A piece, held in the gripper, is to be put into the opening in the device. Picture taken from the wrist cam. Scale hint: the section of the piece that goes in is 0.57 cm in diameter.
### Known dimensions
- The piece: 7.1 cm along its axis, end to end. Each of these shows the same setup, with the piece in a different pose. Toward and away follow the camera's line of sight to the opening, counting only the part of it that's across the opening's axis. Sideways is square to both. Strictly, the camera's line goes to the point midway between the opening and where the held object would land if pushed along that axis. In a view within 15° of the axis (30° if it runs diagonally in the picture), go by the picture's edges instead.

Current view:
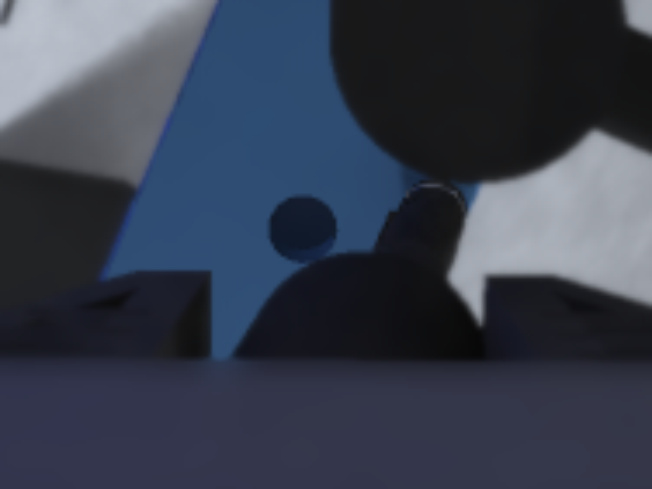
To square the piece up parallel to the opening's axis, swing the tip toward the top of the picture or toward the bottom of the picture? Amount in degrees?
0°
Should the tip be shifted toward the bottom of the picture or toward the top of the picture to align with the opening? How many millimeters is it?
1.8 mm down
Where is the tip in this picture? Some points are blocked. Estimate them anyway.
[435, 209]

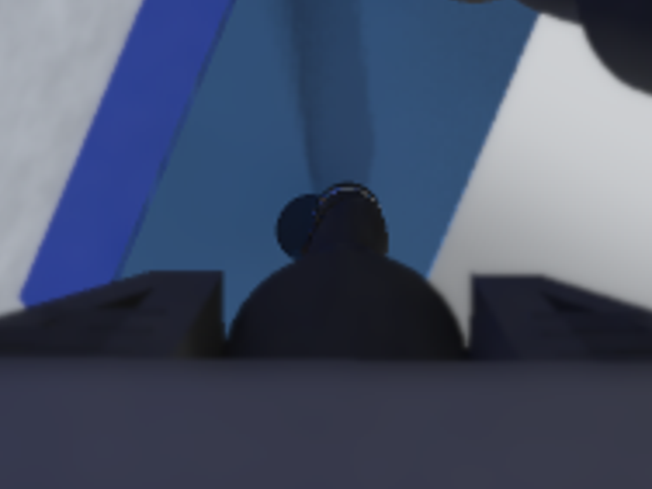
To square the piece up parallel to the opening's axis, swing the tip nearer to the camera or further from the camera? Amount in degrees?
18° nearer
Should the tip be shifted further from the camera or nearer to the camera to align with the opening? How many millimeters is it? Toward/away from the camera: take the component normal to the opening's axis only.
2.0 mm nearer
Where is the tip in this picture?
[347, 213]

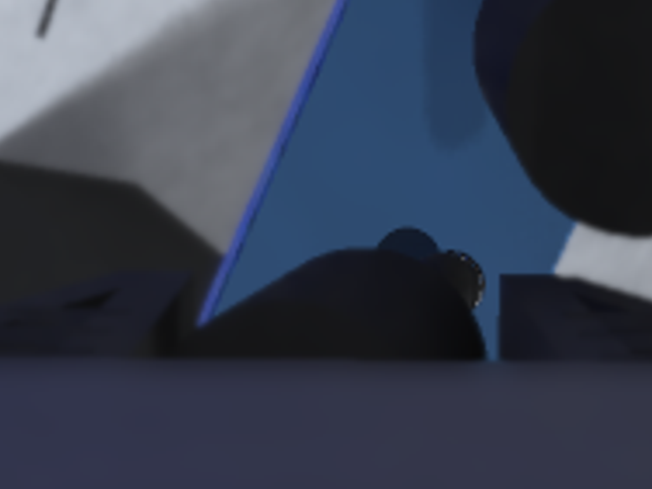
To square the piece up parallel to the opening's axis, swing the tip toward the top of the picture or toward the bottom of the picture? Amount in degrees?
7° up
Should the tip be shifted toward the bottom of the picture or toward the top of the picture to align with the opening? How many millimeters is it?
0.5 mm up
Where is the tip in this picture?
[452, 282]
